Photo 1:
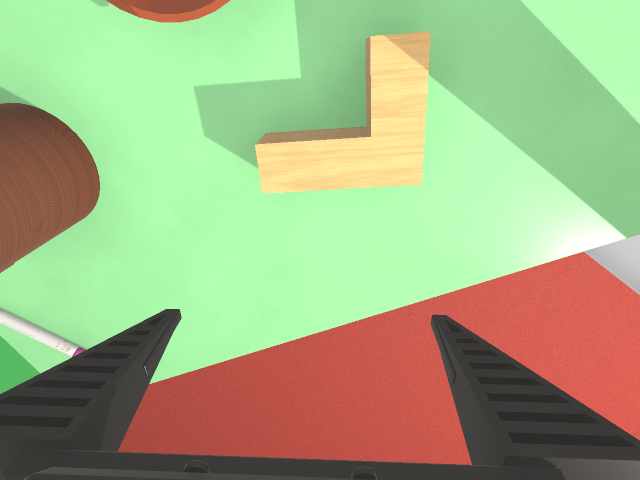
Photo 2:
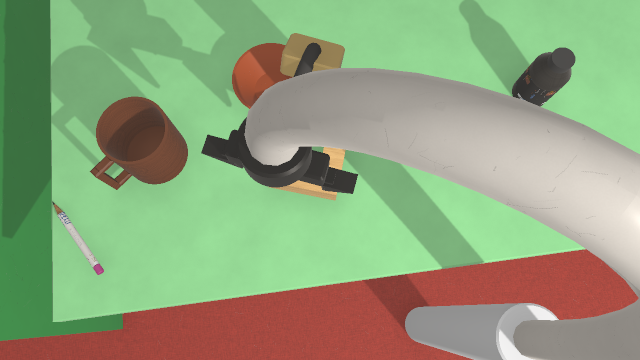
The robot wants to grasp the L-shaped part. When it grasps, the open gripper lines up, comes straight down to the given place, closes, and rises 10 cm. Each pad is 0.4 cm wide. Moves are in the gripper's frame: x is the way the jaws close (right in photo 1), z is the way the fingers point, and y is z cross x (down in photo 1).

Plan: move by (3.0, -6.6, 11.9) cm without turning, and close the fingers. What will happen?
It's held firmly, and lifts cleanly.

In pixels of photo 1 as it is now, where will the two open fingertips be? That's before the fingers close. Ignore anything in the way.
(289, 94) and (450, 94)

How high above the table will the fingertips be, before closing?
1.5 cm

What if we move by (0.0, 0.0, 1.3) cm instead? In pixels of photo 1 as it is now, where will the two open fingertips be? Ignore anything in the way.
(193, 293) and (423, 298)

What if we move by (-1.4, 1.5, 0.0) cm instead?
(153, 342) and (389, 348)
